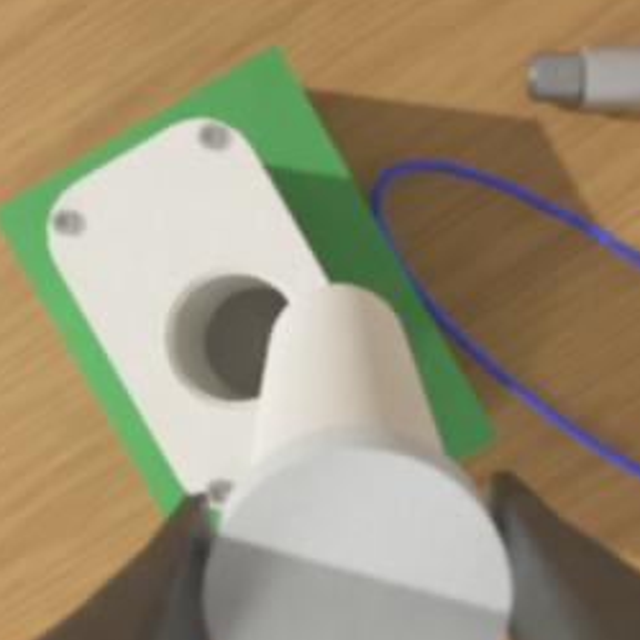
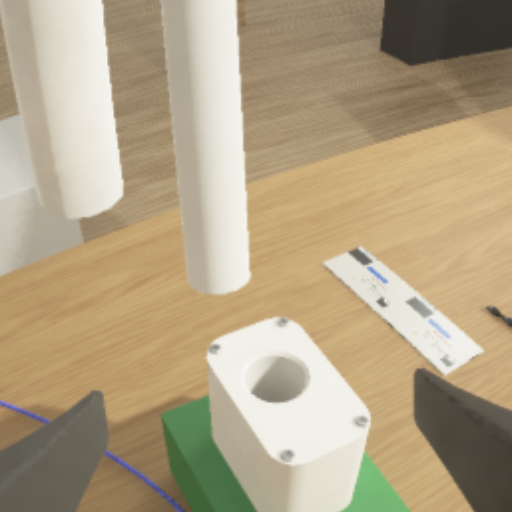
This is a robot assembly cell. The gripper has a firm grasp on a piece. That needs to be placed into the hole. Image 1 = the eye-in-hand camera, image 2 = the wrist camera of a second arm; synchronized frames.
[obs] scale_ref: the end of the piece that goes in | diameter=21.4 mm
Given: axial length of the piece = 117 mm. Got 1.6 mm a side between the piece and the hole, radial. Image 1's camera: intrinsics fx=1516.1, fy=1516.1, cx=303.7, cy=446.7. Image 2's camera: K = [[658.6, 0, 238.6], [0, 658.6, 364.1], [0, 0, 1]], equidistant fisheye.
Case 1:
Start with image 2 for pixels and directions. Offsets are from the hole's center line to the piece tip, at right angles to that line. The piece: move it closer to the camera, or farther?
Closer

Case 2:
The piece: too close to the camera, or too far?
Too far

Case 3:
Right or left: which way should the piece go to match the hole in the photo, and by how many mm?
Right, 20.8 mm

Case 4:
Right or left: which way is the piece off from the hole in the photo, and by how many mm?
Left, 20.8 mm

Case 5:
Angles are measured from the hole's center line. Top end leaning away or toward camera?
away

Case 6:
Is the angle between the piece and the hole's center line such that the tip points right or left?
Right

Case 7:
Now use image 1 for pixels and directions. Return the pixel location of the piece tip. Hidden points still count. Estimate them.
[338, 350]

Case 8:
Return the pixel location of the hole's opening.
[235, 337]

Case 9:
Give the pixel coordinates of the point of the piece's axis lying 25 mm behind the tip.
[340, 382]

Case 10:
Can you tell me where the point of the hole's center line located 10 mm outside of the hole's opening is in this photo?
[230, 336]

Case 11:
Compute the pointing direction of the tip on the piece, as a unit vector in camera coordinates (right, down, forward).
[0.01, -0.24, 0.97]

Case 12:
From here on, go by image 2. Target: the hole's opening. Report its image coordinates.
[275, 376]

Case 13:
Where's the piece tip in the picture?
[218, 280]

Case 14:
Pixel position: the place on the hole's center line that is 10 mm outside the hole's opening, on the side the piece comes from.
[276, 359]

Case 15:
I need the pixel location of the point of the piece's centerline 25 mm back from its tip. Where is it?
[213, 214]

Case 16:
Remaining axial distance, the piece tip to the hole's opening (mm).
46.8 mm

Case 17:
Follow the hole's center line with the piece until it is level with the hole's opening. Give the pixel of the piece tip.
[222, 369]

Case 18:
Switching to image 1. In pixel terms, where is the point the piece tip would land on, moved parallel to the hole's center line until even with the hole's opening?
[346, 354]
